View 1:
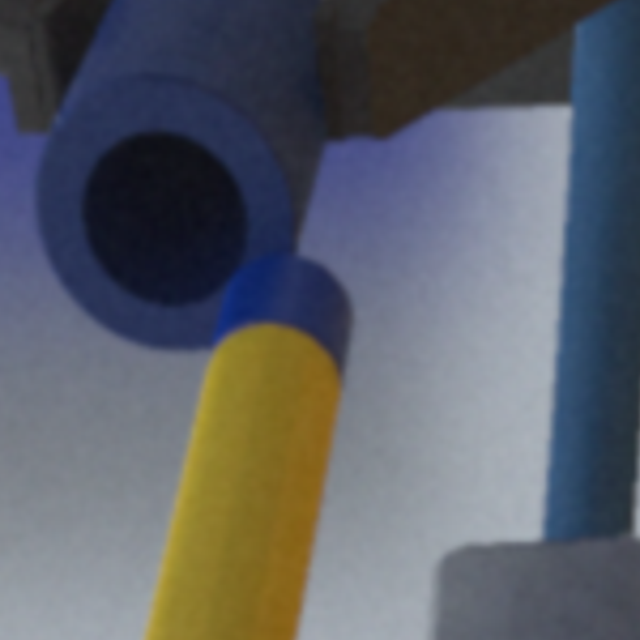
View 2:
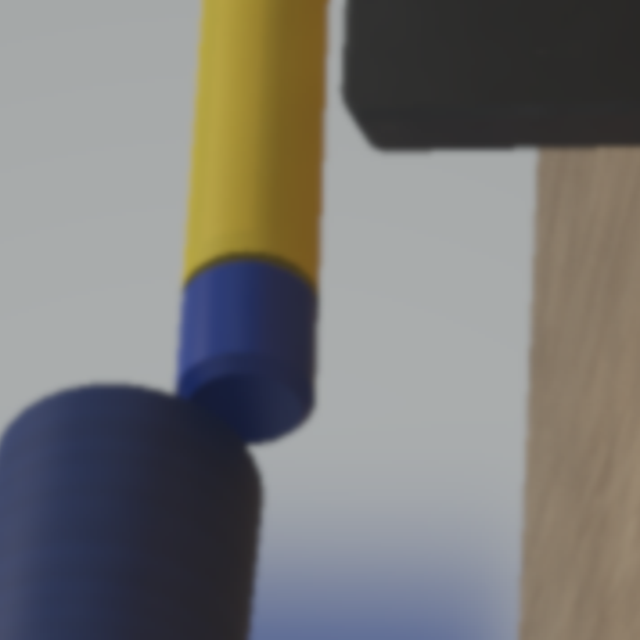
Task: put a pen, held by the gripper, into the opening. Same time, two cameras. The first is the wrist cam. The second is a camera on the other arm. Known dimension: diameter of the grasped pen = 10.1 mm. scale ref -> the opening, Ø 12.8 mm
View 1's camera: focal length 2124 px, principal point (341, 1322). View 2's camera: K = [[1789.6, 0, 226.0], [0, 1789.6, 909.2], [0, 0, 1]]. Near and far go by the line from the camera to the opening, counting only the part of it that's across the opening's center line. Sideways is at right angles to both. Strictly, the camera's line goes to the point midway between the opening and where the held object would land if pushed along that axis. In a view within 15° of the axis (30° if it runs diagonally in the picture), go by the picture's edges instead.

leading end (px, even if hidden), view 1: (290, 308)
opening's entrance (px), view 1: (165, 221)
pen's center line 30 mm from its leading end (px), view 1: (236, 567)
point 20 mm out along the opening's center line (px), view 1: (120, 342)
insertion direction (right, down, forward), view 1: [0.10, -0.75, 0.65]
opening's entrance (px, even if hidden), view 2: (128, 484)
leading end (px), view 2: (244, 410)
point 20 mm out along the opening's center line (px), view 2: (157, 302)
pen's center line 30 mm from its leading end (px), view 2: (261, 92)
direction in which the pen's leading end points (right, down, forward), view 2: [-0.05, 0.92, -0.38]
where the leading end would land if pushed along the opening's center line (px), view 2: (243, 419)
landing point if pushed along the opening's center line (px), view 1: (291, 303)

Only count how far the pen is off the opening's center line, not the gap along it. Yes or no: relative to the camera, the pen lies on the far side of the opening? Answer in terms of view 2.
No

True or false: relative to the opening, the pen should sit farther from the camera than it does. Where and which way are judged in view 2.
True

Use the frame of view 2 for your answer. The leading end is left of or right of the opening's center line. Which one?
right

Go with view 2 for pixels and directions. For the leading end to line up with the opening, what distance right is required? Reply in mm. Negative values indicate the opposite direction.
-7.6

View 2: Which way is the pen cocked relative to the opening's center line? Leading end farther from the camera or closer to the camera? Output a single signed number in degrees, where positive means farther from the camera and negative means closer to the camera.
+9

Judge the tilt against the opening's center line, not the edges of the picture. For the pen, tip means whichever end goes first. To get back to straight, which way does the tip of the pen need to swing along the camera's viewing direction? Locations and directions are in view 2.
Toward the camera

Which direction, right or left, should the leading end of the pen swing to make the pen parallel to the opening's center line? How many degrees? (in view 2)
left, 3°

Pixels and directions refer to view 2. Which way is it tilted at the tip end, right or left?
right
